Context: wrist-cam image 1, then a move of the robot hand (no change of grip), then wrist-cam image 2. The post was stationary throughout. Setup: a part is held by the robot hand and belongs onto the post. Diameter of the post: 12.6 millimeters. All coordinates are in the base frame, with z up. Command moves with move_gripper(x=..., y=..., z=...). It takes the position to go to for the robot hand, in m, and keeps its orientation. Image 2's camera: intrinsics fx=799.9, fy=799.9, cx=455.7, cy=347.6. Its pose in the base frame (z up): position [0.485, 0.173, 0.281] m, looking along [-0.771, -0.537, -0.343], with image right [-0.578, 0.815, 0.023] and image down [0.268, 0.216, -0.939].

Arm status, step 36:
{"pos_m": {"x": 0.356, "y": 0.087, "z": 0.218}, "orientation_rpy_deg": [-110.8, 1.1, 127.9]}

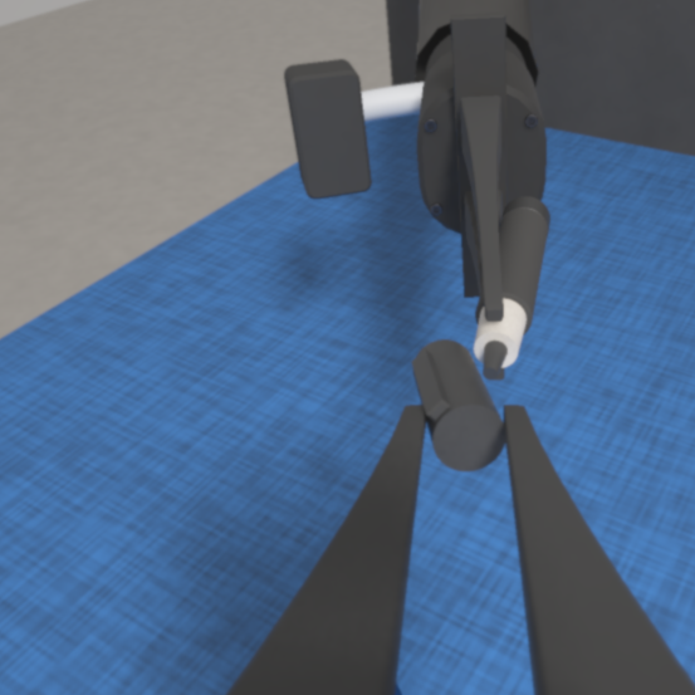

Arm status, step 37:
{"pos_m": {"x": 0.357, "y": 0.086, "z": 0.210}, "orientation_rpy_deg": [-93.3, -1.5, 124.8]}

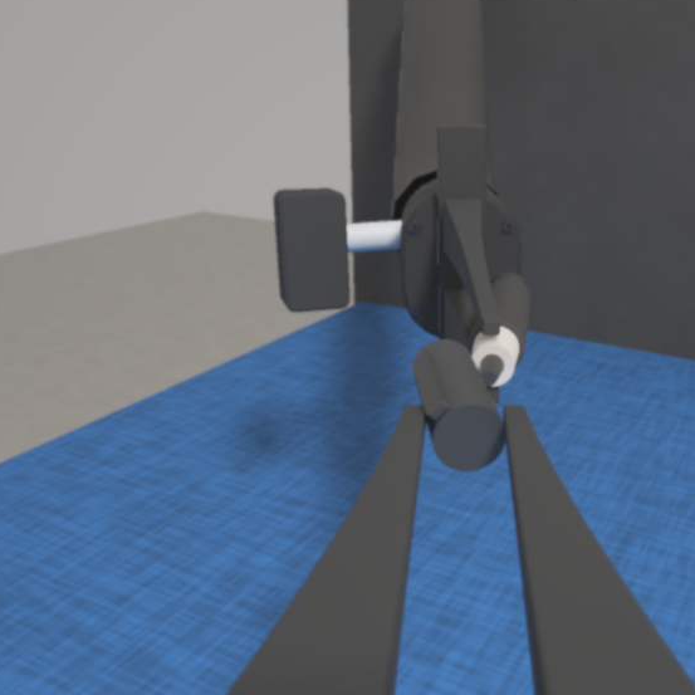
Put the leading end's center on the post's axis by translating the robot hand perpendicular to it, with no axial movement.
move_gripper(x=0.352, y=0.096, z=0.207)
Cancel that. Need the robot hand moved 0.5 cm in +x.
move_gripper(x=0.362, y=0.086, z=0.210)
